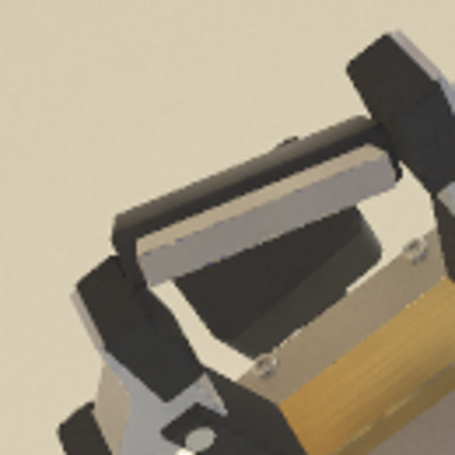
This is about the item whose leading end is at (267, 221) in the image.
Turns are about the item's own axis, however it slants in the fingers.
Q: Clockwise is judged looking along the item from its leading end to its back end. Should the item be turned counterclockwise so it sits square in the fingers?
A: yes
